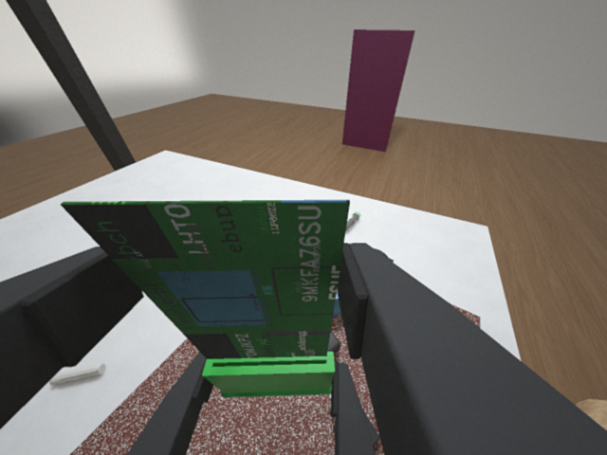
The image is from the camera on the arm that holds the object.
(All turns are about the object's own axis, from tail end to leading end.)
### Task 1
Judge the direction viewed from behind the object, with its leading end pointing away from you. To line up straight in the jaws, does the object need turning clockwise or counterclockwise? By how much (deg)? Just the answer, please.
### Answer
0.0°
